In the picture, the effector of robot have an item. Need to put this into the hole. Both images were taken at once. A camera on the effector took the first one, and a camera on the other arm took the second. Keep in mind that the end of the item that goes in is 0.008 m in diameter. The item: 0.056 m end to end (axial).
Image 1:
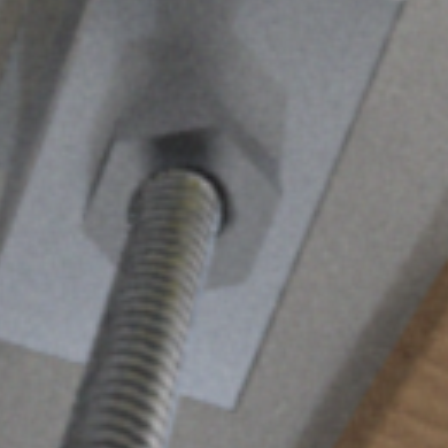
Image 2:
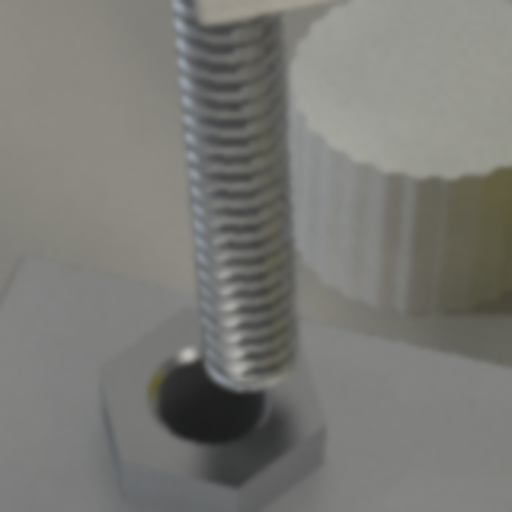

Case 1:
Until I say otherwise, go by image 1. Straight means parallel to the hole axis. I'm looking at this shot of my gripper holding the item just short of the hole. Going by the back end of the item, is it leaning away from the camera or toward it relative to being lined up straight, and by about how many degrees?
Away from the camera, 3°
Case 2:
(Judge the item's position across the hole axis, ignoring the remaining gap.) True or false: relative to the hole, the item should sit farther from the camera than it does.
True
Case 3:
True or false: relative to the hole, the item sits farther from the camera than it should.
False
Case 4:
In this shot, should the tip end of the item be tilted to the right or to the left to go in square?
It should be tilted to the left.
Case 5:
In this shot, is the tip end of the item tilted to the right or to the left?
It's tilted to the right.
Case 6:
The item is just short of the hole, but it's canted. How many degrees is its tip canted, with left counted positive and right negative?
-7°
